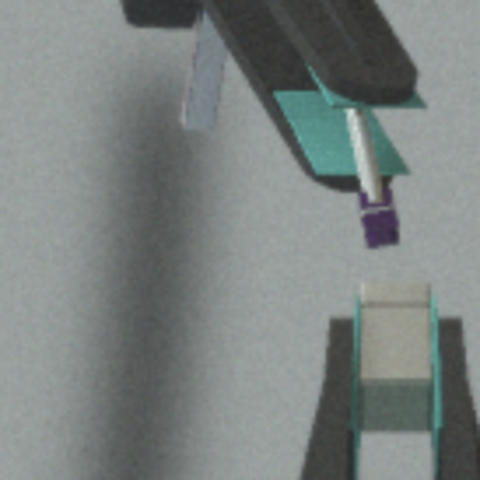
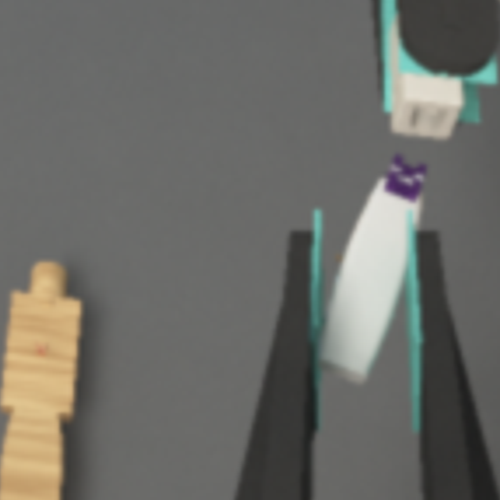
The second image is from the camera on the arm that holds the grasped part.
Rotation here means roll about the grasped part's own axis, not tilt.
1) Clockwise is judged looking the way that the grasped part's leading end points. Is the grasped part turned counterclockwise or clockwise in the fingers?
Clockwise
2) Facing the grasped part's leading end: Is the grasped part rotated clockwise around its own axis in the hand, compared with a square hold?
No
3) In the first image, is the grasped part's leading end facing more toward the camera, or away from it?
Toward
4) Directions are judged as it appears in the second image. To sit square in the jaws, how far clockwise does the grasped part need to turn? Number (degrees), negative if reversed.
-17
